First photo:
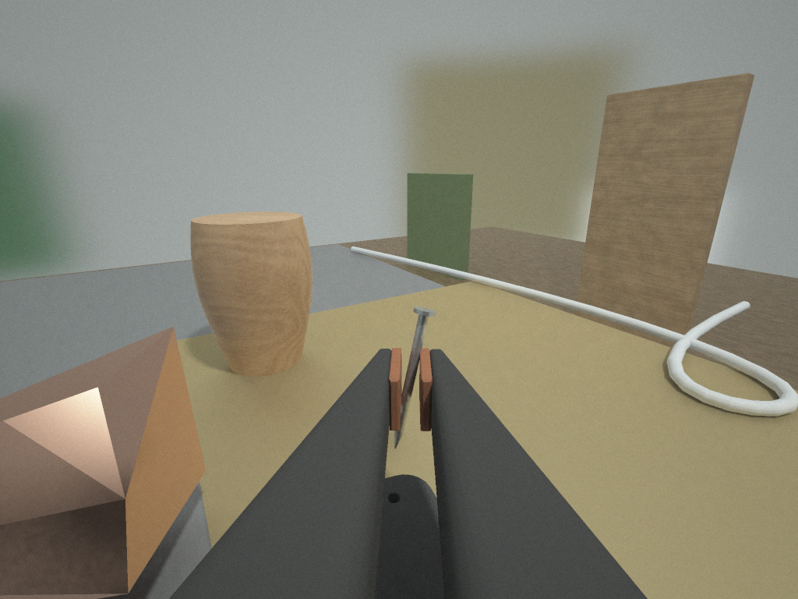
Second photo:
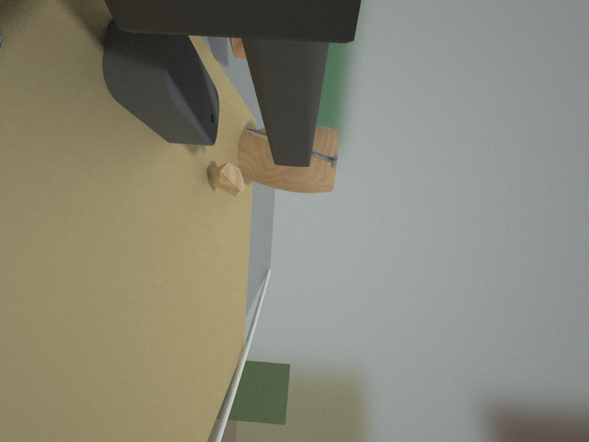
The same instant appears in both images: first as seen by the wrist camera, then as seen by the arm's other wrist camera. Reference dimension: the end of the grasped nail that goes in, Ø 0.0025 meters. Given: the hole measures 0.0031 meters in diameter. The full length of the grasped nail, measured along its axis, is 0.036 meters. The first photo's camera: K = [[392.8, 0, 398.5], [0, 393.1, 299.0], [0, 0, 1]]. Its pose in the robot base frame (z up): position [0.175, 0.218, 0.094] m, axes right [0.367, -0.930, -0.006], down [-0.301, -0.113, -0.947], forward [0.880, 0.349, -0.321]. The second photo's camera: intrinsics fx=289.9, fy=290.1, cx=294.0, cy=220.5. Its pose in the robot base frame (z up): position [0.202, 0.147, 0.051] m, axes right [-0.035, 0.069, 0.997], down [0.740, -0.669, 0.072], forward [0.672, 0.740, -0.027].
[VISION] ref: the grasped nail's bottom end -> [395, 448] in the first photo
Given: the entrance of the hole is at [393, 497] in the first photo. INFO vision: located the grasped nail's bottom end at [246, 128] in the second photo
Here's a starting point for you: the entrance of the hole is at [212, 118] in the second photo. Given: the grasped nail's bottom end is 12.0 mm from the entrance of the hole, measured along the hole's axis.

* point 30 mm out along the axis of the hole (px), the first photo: [392, 393]
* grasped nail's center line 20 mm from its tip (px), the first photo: [411, 372]
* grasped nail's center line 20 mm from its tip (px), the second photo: [296, 146]
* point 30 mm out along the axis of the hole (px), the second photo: [294, 123]
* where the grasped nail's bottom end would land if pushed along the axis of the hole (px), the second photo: [214, 126]
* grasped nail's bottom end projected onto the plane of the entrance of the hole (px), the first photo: [395, 486]
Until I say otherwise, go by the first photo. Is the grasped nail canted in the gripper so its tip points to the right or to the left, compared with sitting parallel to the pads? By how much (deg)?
12° left
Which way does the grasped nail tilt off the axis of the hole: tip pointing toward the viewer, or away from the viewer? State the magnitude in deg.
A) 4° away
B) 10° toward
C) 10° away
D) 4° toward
B
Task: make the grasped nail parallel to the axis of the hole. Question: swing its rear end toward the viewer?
yes
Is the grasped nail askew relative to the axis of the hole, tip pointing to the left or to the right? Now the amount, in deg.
12° left
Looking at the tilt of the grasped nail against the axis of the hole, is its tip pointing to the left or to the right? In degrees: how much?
12° left
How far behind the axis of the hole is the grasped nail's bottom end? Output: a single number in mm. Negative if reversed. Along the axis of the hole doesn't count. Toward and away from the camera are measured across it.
3.7
